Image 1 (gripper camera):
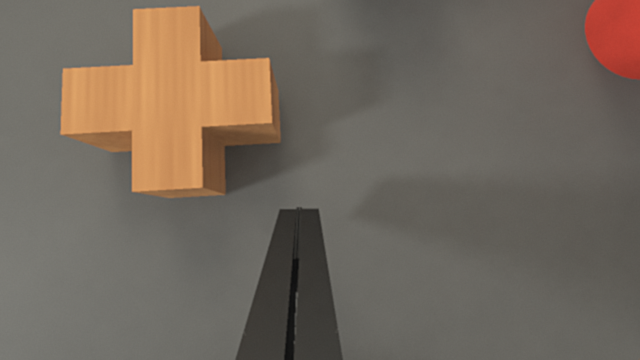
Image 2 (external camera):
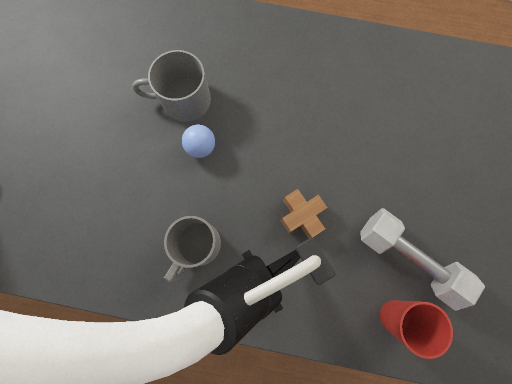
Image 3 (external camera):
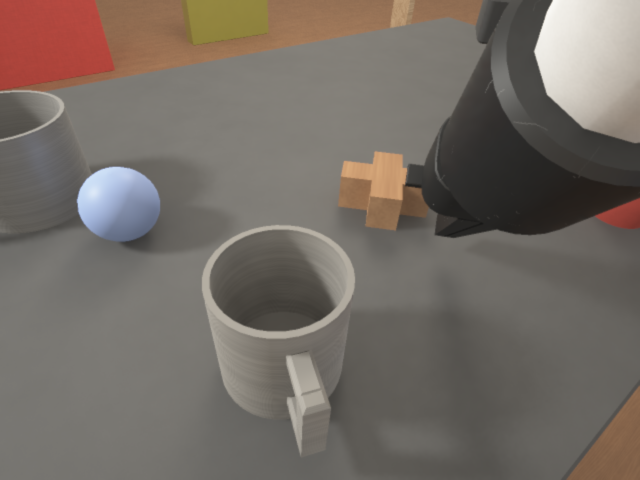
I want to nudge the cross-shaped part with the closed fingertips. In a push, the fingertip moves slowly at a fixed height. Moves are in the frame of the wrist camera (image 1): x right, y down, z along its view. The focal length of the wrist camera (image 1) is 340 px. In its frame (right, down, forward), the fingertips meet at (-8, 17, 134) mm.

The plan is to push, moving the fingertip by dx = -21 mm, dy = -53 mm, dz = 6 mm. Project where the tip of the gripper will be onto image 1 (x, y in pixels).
(250, 92)

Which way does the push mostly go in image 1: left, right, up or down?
up

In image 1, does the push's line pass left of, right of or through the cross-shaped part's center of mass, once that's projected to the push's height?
Right of it

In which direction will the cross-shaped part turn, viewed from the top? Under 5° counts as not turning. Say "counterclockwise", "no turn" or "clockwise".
counterclockwise

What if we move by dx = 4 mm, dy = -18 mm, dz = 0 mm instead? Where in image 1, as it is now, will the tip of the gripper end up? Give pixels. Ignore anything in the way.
(310, 178)

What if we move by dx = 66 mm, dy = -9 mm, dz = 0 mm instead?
(467, 200)
